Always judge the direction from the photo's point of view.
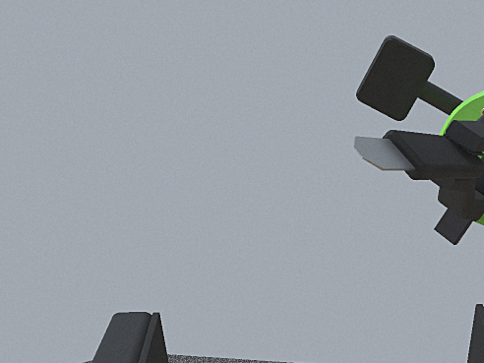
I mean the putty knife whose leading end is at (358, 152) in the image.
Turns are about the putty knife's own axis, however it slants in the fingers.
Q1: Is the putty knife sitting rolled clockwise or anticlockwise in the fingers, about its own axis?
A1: clockwise
